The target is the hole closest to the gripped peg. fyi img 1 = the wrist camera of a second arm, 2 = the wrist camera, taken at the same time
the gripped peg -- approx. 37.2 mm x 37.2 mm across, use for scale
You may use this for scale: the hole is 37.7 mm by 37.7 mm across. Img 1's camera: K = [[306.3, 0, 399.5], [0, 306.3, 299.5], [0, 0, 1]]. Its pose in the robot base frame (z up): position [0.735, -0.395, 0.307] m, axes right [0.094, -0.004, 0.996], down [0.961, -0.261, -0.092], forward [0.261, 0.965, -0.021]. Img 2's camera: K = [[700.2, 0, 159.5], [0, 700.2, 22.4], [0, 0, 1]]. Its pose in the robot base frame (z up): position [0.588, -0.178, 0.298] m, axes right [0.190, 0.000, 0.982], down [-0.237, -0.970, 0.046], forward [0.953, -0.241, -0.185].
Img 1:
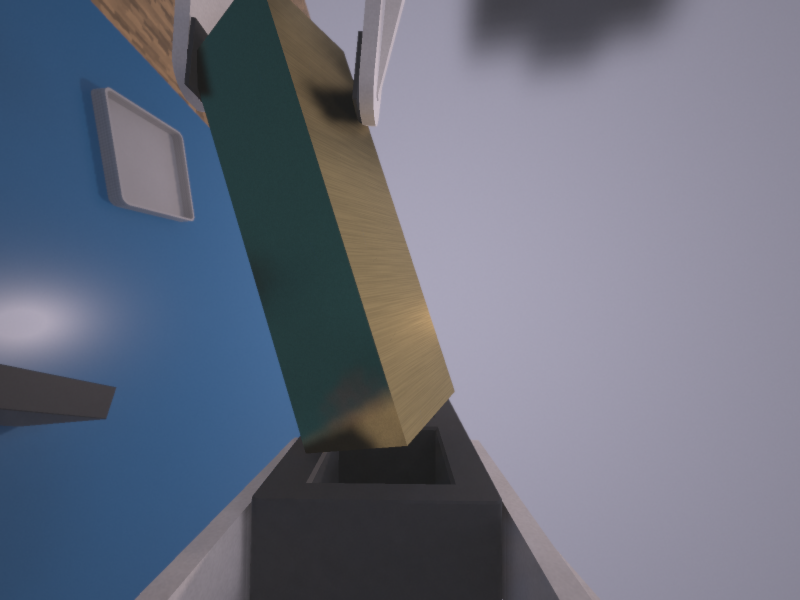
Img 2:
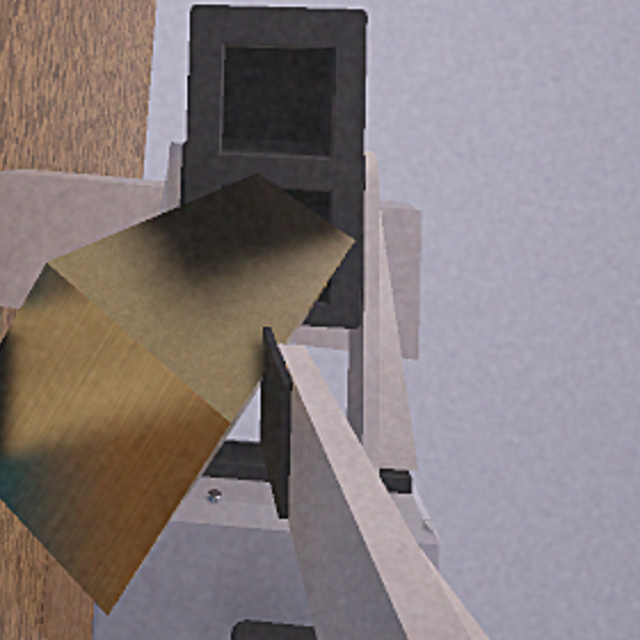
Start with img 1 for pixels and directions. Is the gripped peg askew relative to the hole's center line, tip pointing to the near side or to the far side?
near side
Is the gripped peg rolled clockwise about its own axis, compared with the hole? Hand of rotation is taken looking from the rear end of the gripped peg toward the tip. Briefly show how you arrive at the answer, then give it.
Across its tip, its midline runs from (344, 425) to (435, 413)
Matched to the hole, that would run from (332, 437) to (439, 402)
So it's rolled about 29° clockwise
=> yes
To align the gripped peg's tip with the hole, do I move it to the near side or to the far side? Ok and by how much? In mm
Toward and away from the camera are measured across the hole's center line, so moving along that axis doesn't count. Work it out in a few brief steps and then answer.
Img 1: tip at (385, 420), hole at (384, 449)
Img 2: tip at (276, 251), hole at (273, 244)
Let g be the gap along the axis, d the offset away from img 1's camera, and s the offset to the right in img 1
s ≈ 0.2 mm
In img 1 it looks 8.6 mm out along the axis: 0.91 g + 0.41 d = 8.6
In img 2 it looks 2.5 mm out along the axis: 0.26 g - 0.93 d + 0.26 s = 2.5
Solving: g = 9.4 mm, d = 0.0 mm
=> 0.0 mm
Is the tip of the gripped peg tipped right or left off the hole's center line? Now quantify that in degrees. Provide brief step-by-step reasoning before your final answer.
Tip at (385, 420)
50 mm back along its center line: (341, 277)
If it were straight, that would be at (387, 269)
The difference has a component of 46.7 px left
At about 2.97 px/mm, that's 46.7 / 2.97 = 15.7 mm
Its rear end leans asin(15.7 / 50) = 18° that way, so its tip points right
=> 18° right
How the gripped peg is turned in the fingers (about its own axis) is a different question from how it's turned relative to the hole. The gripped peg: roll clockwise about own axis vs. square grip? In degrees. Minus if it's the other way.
30
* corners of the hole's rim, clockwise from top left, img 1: (339, 426), (435, 427), (451, 482), (310, 480)
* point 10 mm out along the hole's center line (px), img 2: (275, 252)
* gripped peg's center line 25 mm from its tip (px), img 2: (256, 269)
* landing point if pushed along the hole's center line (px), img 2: (274, 244)
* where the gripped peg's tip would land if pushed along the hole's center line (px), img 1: (385, 449)
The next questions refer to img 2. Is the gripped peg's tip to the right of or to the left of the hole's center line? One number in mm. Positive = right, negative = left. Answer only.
0.2
